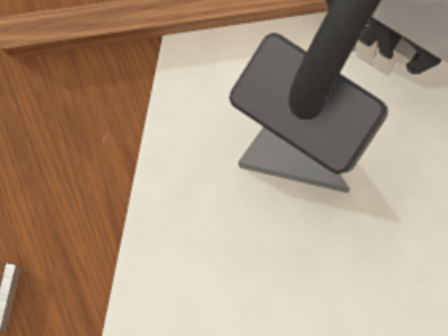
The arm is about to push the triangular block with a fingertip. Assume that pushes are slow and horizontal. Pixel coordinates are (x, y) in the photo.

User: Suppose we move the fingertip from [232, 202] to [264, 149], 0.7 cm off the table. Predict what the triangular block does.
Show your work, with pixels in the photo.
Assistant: In the photo, it goes mostly up.
The center of mass is at [290, 151].
The push's line passes left of the center of mass.
Pushing up, left of the center of mass, turns it clockwise.
Answer: It slides, and turns clockwise by about 35° (seen from above).
